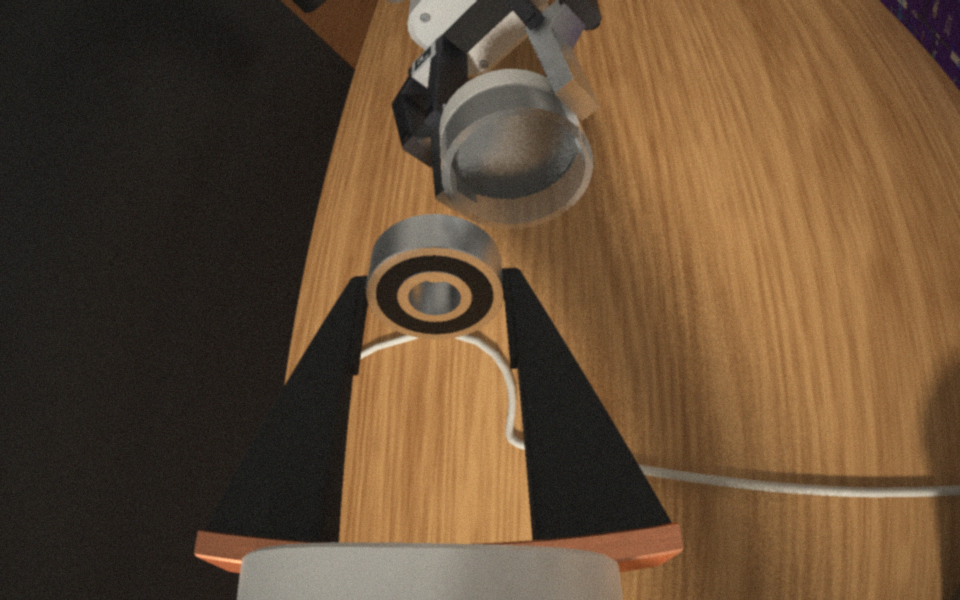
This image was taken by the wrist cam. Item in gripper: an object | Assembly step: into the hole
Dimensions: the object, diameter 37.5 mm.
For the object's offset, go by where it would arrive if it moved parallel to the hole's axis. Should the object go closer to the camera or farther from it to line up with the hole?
Closer
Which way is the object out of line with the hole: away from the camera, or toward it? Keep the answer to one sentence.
It is out of line away from the camera.
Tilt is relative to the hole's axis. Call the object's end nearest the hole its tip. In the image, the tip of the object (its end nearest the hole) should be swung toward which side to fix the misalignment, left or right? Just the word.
left
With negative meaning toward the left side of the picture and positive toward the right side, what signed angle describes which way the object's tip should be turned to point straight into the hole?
-2°
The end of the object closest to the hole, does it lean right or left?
It leans right.
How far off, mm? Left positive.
26.2 mm
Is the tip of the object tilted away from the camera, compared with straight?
Yes
